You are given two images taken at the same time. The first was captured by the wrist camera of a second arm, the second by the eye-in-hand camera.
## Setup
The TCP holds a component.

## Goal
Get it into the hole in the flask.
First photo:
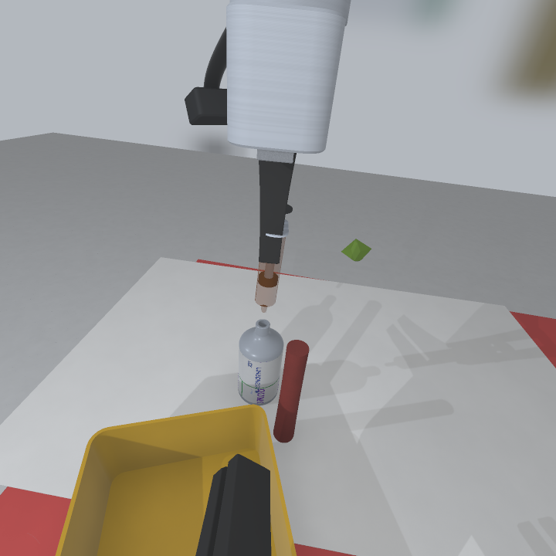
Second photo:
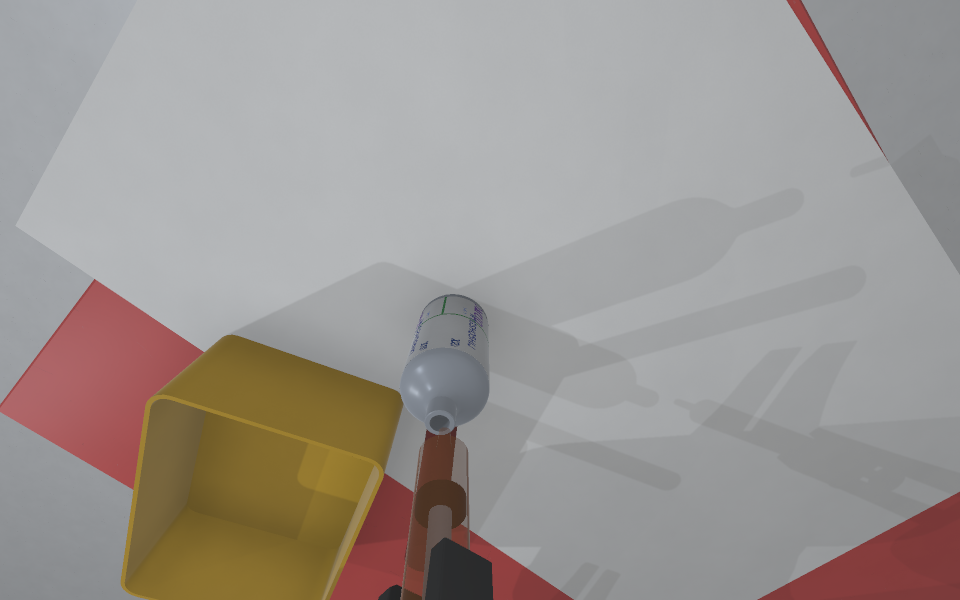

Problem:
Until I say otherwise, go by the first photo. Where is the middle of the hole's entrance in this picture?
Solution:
(262, 323)
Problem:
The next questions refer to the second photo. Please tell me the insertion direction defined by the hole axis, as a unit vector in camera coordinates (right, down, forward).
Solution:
[0.00, -0.40, 0.92]
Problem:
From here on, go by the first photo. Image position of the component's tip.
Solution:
(263, 311)
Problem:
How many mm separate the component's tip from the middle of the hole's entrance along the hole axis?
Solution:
10.5 mm
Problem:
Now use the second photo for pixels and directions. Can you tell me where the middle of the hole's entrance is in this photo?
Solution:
(439, 423)
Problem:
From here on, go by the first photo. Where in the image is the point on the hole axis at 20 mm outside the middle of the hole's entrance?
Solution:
(264, 306)
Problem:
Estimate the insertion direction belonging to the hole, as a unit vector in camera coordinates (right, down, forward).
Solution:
[-0.08, 0.83, 0.55]
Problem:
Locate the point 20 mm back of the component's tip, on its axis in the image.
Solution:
(266, 293)
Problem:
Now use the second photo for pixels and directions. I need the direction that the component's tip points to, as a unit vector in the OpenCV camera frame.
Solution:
[-0.05, -0.41, 0.91]
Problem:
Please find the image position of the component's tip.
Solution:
(444, 431)
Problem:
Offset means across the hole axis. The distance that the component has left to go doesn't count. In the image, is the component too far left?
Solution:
No
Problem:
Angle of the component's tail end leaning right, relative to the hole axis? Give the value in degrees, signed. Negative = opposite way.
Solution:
3
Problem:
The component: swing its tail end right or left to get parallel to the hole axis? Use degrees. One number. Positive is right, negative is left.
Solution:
-3
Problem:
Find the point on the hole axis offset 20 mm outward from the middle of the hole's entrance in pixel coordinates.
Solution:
(434, 457)
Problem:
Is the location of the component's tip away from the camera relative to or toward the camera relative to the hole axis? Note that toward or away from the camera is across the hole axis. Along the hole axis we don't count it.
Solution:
Toward
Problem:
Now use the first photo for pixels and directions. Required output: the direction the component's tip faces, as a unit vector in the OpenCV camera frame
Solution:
[-0.13, 0.84, 0.53]
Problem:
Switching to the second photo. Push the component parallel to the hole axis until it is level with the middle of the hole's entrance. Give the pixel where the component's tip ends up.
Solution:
(446, 415)
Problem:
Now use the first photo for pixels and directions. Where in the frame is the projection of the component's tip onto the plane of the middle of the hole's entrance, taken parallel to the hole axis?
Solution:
(263, 319)
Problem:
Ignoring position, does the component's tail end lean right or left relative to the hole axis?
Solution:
Right
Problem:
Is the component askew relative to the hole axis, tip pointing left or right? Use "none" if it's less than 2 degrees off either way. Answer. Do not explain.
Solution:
Left
